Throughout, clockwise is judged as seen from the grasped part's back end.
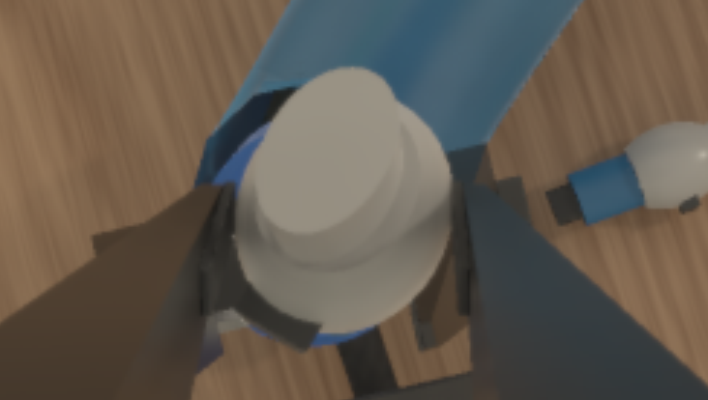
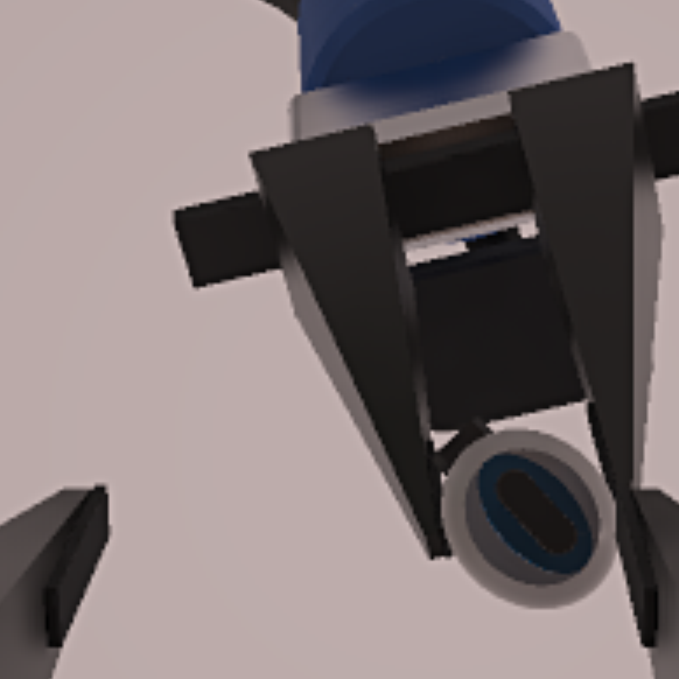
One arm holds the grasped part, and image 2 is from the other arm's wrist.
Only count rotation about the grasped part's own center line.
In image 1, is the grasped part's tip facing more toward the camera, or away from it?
Away
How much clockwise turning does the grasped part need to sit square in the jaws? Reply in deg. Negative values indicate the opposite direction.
-30
